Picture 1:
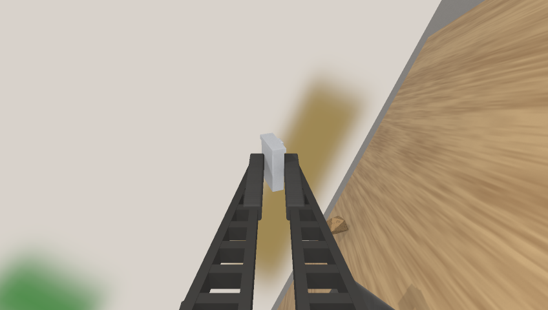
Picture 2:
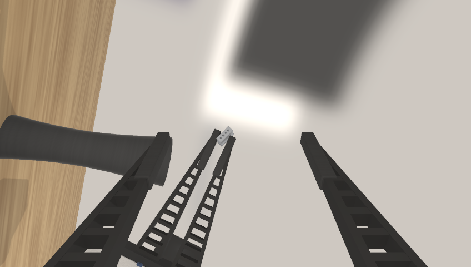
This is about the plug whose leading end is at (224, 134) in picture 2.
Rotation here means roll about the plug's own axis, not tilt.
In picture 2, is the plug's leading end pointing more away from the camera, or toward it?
toward

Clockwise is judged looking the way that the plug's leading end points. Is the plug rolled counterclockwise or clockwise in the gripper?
counterclockwise
